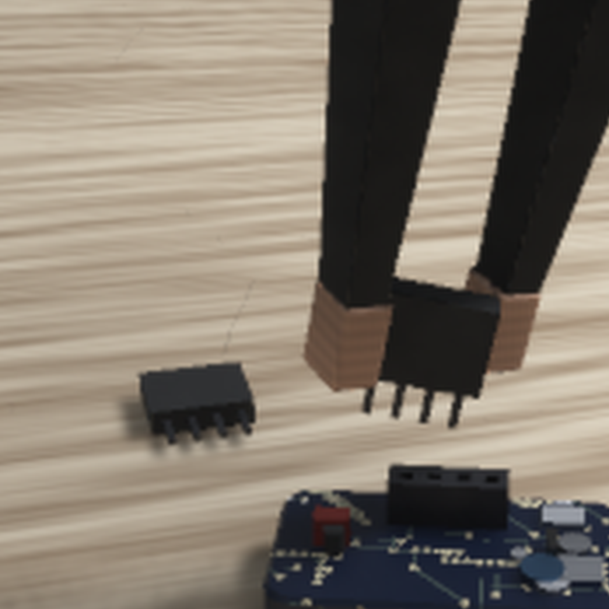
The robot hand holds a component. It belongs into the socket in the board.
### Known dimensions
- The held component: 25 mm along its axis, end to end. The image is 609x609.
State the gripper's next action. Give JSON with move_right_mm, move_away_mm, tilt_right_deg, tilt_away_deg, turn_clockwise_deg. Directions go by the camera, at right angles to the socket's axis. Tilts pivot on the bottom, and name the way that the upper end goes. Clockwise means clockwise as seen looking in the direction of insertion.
{"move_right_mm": 7.3, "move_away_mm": -2.8, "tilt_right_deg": -11, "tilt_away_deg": 1, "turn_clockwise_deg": 4}
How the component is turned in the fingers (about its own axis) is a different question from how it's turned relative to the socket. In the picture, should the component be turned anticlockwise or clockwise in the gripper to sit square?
anticlockwise
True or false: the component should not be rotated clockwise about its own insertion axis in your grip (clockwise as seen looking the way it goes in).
True
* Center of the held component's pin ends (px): (409, 418)
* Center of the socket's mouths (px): (449, 476)
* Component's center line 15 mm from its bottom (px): (425, 344)
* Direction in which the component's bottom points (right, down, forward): [-0.24, 0.79, 0.56]
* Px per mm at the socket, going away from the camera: 3.0
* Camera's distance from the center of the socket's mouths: 26.7 cm
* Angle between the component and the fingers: 0°
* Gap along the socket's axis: 10 mm
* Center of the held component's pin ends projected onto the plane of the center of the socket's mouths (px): (408, 467)
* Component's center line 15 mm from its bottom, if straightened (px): (409, 342)
